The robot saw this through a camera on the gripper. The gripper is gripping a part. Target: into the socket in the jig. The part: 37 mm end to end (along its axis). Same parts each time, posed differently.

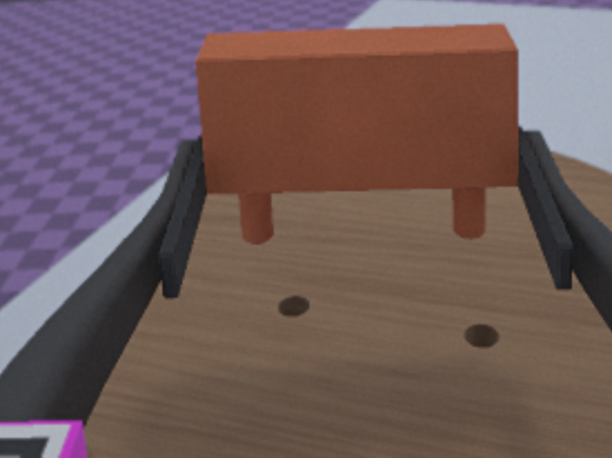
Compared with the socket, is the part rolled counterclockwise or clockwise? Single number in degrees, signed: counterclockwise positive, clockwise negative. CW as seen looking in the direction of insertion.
+18
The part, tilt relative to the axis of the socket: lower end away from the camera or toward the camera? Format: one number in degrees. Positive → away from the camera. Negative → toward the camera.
+2
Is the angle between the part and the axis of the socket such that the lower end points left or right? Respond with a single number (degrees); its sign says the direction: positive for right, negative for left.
-2

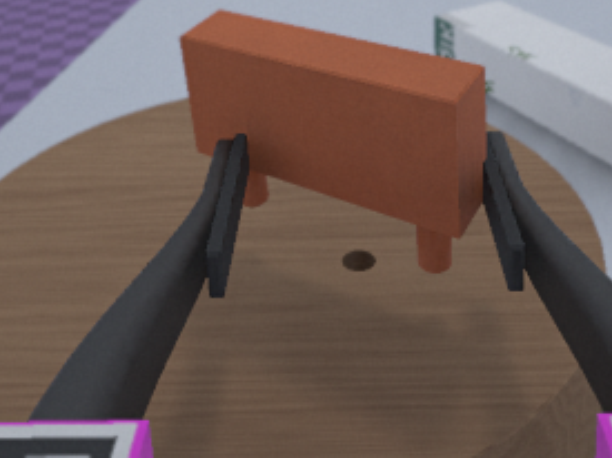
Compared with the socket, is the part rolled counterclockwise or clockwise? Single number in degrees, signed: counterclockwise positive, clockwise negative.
-30
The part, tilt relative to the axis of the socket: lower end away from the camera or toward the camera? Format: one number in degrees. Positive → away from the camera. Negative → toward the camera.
+7
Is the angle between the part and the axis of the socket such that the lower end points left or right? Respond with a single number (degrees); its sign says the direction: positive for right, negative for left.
+3
